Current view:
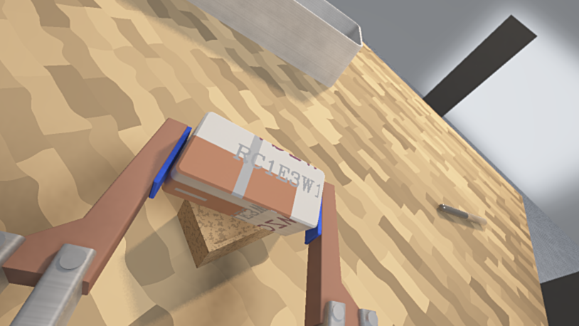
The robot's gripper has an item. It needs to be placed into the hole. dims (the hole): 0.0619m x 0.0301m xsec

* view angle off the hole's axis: 35.3 degrees

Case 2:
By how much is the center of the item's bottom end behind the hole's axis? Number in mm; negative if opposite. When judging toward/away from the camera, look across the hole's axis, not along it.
-24.7

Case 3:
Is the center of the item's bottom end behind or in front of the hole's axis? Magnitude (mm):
24.7 mm in front

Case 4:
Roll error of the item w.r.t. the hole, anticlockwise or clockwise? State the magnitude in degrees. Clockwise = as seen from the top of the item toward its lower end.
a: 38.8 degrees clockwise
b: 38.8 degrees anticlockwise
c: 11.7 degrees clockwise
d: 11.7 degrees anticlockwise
a

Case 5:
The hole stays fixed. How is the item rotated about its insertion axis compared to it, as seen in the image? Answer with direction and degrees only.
clockwise 38.8 degrees
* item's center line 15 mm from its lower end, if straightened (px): (253, 169)
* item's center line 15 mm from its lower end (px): (255, 177)

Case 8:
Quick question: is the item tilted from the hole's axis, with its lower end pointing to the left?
yes

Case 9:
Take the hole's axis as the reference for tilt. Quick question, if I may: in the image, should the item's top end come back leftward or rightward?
It should come back 10.8° leftward.
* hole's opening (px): (251, 204)
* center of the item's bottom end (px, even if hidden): (241, 187)

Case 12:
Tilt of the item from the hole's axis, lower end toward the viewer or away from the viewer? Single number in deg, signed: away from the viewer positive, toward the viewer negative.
9.7

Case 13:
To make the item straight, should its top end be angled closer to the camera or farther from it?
It should be angled farther from the camera.

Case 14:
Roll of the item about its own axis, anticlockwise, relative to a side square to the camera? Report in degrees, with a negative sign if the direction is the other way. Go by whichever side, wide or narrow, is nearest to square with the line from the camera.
33.7
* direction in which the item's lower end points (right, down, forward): [-0.63, 0.41, 0.66]
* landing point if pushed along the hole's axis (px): (214, 226)
